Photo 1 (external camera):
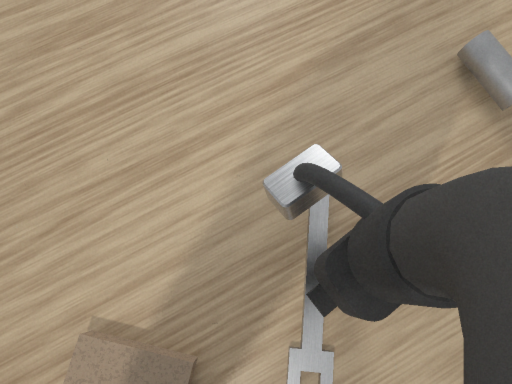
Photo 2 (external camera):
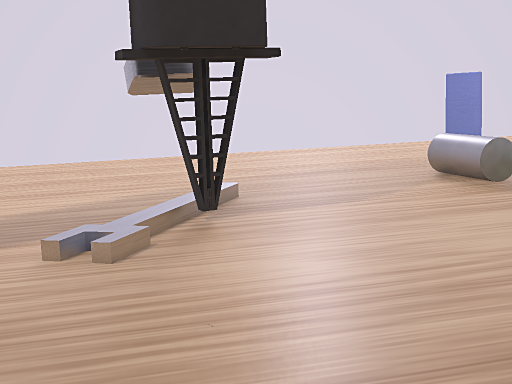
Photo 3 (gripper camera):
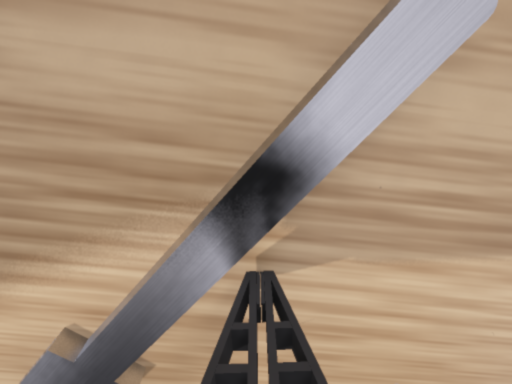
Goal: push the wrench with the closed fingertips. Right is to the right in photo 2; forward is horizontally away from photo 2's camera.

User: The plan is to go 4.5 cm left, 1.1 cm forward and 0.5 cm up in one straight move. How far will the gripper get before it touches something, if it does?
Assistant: About 0.7 cm
